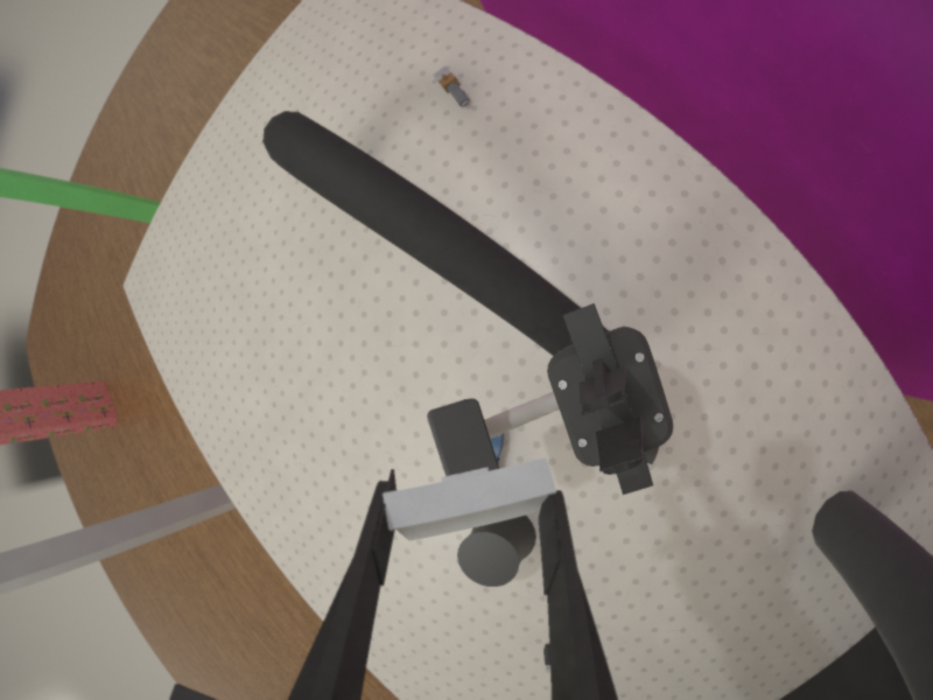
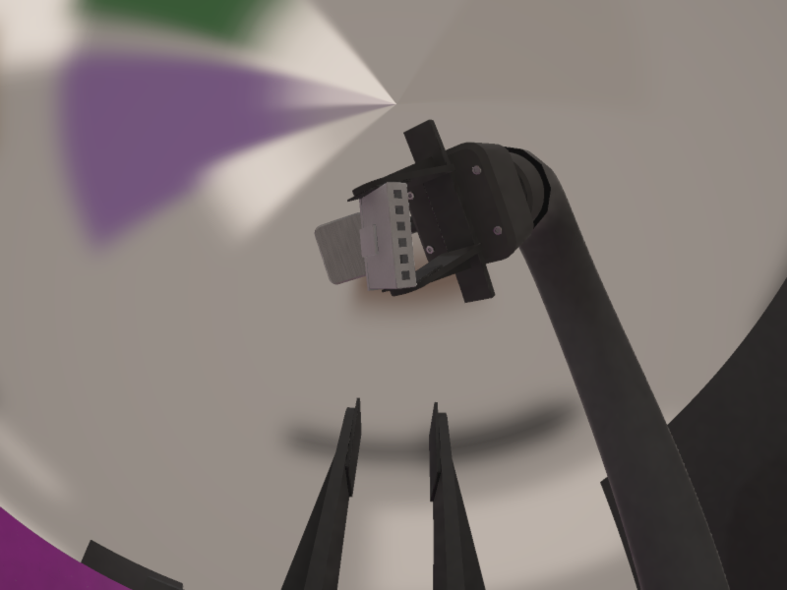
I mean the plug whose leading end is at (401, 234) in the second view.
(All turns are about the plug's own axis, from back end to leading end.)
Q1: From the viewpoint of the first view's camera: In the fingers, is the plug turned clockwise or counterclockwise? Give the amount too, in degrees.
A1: 16 degrees counterclockwise

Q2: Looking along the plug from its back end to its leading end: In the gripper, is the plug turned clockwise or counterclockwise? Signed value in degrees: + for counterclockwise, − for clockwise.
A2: 16

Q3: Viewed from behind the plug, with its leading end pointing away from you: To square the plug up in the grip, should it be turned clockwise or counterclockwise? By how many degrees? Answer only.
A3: 16 degrees clockwise

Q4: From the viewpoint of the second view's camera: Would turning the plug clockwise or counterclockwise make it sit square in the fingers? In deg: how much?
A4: 16 degrees counterclockwise
